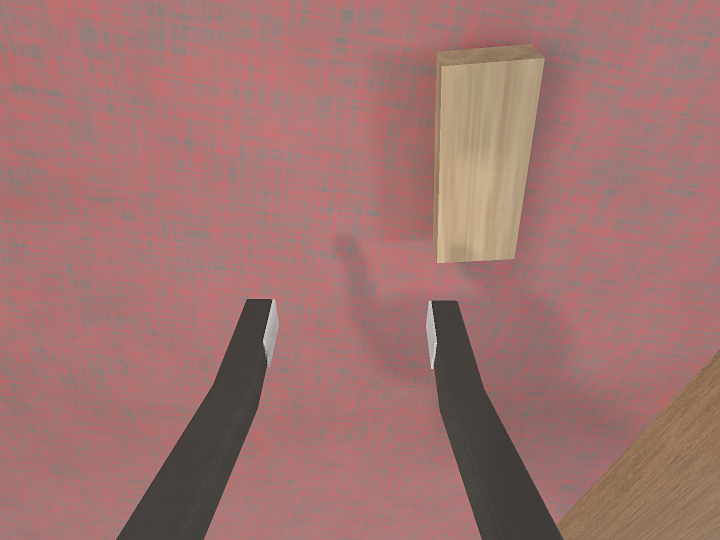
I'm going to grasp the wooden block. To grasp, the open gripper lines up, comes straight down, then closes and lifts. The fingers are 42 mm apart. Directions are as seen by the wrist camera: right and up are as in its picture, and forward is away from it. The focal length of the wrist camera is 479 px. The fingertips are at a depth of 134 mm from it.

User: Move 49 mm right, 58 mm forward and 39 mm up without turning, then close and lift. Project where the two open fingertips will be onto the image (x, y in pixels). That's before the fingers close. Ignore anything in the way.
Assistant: (424, 202) and (529, 203)

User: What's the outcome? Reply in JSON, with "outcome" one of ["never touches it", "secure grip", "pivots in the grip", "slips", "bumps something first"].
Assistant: {"outcome": "secure grip"}

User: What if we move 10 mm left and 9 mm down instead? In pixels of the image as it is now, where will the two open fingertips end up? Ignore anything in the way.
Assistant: (239, 344) and (389, 346)

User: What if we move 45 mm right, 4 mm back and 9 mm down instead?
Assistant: (438, 348) and (595, 349)

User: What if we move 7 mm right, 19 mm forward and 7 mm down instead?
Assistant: (309, 330) and (441, 331)

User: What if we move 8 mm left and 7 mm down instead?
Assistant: (249, 337) and (399, 339)

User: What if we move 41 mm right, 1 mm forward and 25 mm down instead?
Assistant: (424, 400) and (574, 402)

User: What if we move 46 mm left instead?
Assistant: (112, 312) and (261, 313)

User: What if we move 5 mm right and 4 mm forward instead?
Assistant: (297, 310) and (444, 312)

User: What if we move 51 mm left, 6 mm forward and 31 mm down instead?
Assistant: (106, 417) and (248, 419)
